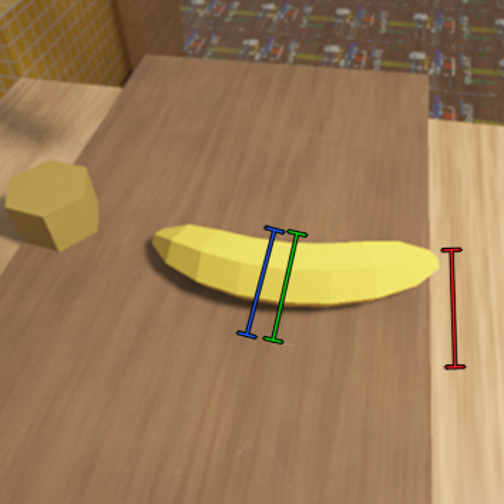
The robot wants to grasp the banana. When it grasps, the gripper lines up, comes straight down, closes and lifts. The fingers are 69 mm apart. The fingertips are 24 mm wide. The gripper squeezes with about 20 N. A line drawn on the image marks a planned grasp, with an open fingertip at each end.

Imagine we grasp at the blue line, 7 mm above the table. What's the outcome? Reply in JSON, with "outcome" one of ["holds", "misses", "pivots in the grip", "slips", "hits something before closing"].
{"outcome": "holds"}
